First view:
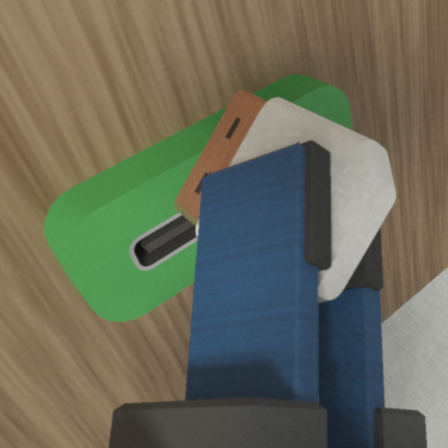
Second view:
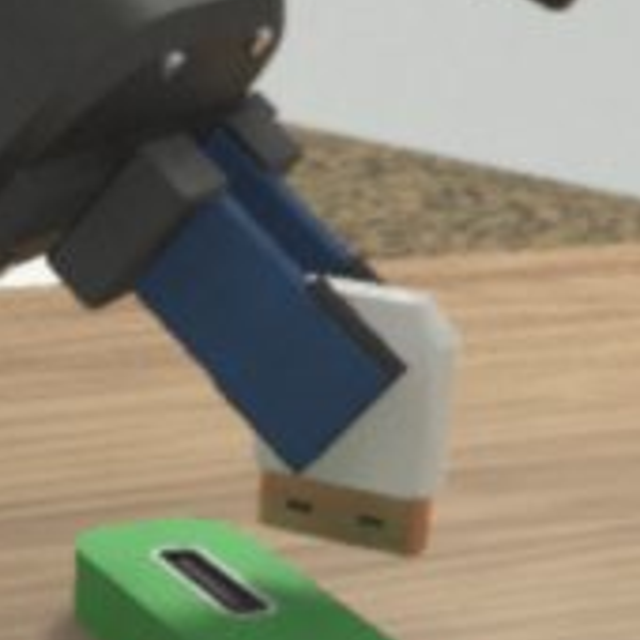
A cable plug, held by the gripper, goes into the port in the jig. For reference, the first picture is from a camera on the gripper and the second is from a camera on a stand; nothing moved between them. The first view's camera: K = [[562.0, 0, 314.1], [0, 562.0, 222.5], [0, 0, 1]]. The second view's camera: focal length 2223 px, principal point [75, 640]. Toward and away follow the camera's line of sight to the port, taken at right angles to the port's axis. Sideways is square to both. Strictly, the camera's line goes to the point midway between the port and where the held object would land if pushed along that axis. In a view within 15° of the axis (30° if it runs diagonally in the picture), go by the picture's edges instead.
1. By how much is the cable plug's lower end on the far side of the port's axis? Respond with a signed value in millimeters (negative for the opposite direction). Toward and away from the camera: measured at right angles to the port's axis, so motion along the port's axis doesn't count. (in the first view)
-13
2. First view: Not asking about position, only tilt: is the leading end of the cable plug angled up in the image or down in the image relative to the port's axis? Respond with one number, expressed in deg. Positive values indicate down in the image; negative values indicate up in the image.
0
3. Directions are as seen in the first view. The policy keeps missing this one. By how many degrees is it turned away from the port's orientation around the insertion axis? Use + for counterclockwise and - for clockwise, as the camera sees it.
38°
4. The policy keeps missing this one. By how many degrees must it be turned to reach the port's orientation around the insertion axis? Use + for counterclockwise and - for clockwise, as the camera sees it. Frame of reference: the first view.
-38°
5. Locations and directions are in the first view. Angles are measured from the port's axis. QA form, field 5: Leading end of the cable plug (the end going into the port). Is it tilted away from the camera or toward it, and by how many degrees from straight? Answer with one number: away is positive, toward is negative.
-2°
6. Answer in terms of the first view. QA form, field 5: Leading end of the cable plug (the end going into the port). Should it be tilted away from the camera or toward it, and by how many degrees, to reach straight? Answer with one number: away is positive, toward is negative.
2°
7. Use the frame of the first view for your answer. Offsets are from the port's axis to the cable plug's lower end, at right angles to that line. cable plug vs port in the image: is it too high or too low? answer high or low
high
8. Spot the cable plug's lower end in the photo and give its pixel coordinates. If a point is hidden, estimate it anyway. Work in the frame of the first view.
[216, 154]
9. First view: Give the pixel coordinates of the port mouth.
[191, 225]
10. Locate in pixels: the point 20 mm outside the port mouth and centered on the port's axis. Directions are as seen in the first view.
[239, 263]
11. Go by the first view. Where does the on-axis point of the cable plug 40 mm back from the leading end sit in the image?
[350, 238]
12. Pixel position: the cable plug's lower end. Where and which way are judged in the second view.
[340, 535]
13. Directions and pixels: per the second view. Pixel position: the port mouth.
[212, 580]
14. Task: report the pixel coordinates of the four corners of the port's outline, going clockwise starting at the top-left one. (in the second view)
[152, 551], [192, 546], [275, 610], [233, 615]
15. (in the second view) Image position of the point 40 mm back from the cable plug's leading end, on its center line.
[361, 299]
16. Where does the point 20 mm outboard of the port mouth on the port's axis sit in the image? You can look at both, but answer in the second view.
[221, 465]
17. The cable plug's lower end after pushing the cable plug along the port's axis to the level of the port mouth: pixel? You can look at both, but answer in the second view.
[335, 583]
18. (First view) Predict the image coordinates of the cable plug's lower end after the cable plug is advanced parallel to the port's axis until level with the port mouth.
[195, 140]
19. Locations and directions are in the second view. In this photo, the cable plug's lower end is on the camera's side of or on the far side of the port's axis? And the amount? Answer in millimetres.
Far side, 3 mm
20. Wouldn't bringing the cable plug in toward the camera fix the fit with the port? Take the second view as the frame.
Yes
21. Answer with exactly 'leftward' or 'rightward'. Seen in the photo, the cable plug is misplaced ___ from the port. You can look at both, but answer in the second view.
rightward
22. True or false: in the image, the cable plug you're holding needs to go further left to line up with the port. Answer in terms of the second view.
True
